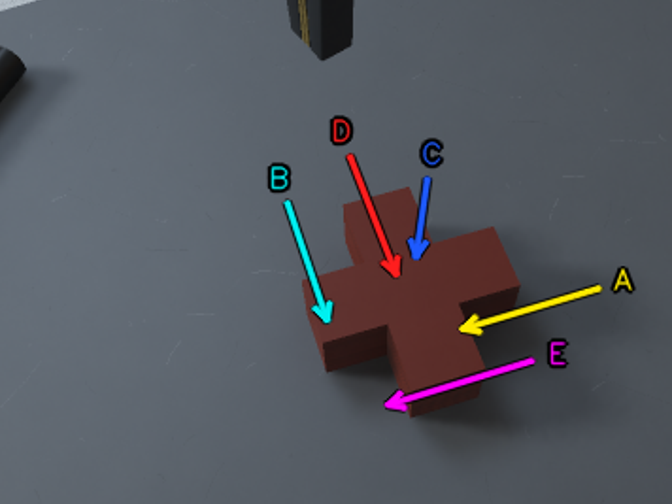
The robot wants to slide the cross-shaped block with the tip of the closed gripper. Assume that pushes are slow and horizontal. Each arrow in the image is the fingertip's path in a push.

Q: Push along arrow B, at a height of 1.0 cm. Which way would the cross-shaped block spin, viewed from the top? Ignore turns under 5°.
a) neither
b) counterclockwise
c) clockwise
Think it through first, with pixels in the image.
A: The push goes from (287, 202) to (327, 320).
In the image, it goes mostly down.
The center of mass is at (409, 299).
The push's line passes left of the center of mass.
Pushing down, left of the center of mass, turns it counterclockwise.
Answer: b
